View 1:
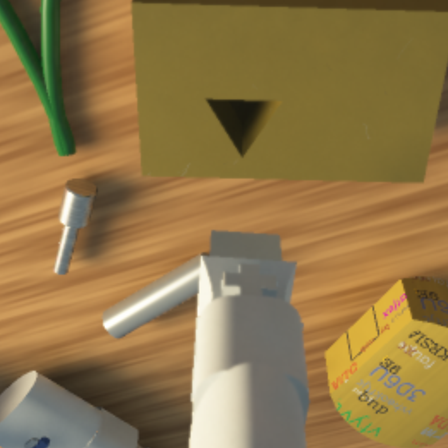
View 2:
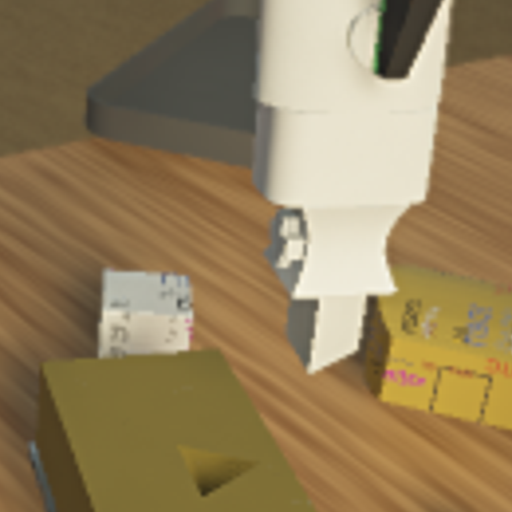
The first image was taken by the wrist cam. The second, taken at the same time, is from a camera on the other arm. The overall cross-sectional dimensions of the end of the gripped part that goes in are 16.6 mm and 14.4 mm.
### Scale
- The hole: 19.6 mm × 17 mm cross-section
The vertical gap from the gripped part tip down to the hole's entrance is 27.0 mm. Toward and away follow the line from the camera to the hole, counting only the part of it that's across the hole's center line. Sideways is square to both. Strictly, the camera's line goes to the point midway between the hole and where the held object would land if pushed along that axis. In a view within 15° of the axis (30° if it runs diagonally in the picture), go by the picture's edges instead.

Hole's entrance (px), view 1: x=243, y=120
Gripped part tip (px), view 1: x=243, y=247
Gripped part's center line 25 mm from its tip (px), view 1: x=244, y=316
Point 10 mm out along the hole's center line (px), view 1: x=243, y=138
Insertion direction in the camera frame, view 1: [0.00, -0.56, 0.83]
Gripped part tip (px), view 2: x=316, y=354
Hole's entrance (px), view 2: x=213, y=468
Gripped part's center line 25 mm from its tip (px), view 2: x=331, y=248
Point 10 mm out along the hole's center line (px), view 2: x=219, y=430
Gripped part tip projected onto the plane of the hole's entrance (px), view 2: x=298, y=456
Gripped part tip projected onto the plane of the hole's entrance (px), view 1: x=244, y=188

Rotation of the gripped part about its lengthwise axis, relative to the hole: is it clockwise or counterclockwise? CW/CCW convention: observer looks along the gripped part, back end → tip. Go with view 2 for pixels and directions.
Clockwise

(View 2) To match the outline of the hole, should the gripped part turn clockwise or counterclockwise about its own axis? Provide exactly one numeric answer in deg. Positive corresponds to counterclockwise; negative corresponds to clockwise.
3

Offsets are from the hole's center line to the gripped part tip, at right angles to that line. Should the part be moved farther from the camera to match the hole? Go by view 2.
No

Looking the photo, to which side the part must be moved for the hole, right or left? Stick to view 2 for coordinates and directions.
Left

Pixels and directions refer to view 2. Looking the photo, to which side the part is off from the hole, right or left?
Right

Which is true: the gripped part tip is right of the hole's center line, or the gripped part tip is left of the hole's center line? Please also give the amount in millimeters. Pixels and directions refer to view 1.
0.3 mm right

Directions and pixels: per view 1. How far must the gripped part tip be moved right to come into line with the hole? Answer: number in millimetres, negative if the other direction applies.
-0.3
